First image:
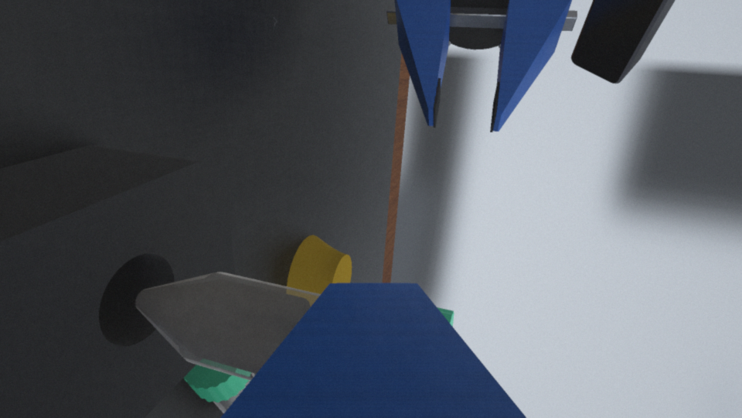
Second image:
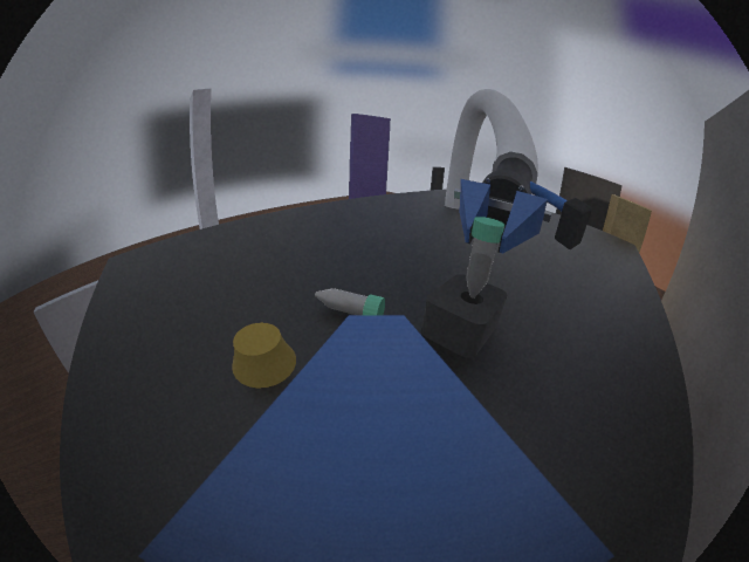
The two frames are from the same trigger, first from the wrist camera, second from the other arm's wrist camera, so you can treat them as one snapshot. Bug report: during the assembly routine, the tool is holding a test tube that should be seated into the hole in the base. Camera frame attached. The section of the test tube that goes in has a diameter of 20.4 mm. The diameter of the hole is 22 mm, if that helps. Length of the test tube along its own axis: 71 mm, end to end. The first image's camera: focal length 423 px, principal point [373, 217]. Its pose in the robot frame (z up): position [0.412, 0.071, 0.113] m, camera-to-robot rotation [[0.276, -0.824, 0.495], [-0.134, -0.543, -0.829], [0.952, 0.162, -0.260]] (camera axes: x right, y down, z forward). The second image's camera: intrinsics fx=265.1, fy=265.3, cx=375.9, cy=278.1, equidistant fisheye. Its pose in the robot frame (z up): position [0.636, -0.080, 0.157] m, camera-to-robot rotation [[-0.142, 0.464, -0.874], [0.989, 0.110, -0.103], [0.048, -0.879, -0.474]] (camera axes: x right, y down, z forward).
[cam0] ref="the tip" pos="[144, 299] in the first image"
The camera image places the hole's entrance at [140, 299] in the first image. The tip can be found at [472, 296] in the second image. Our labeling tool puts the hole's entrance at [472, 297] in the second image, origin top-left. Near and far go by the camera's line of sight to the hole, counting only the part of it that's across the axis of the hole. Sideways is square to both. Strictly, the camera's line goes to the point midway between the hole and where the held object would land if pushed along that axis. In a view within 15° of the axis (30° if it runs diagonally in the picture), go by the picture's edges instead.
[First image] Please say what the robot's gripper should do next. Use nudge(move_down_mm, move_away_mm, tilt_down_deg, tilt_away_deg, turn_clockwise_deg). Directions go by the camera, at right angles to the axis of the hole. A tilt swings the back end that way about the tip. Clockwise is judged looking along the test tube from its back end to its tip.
nudge(0.1, 0.1, 0, 0, 0)

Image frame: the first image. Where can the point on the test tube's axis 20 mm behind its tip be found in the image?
[216, 318]

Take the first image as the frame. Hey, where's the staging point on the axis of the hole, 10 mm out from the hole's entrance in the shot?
[175, 308]

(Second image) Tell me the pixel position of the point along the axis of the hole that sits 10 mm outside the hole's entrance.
[474, 288]

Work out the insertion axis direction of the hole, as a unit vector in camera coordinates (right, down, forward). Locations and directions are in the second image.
[-0.05, 0.88, 0.47]

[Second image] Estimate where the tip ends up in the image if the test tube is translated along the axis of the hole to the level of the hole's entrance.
[472, 297]

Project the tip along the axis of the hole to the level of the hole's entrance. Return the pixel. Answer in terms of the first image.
[140, 298]
